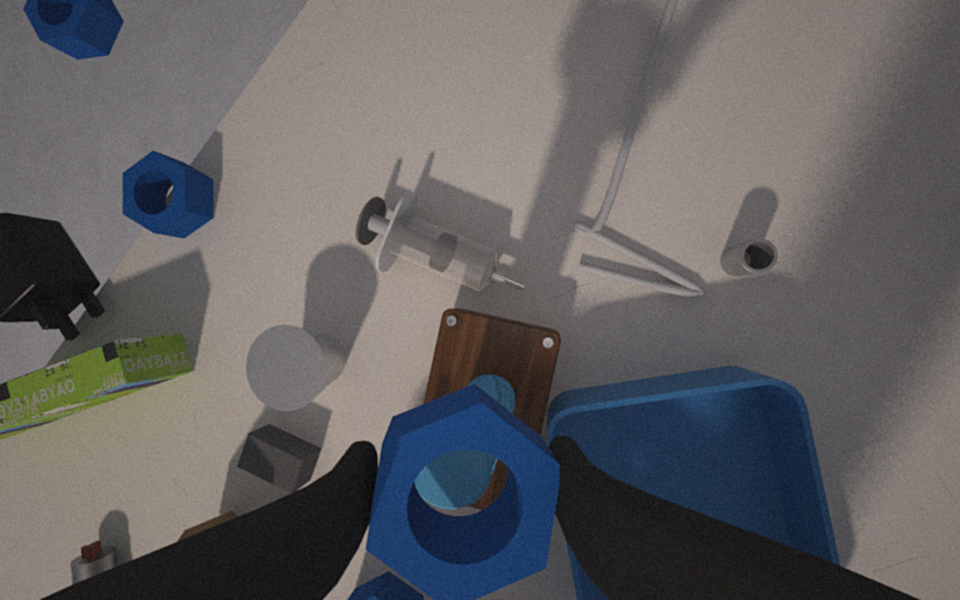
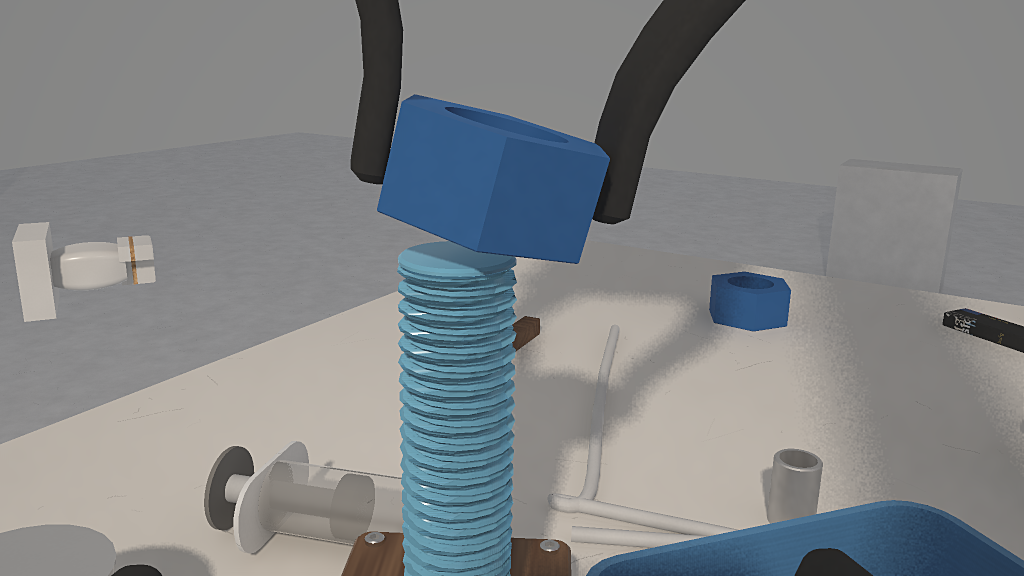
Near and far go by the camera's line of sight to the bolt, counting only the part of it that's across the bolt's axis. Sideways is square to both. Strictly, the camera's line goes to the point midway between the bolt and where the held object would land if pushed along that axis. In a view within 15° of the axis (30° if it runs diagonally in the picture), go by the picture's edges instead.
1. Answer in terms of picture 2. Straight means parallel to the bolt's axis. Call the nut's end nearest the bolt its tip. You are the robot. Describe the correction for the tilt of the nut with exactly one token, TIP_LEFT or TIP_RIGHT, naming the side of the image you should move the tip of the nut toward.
TIP_RIGHT

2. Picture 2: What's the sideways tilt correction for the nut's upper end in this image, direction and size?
Left, 14°

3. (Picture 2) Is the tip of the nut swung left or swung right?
It's swung left.

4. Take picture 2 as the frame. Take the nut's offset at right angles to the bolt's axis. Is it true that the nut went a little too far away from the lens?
Yes

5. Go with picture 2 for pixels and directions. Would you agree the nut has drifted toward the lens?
No

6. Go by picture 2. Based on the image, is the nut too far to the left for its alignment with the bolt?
No
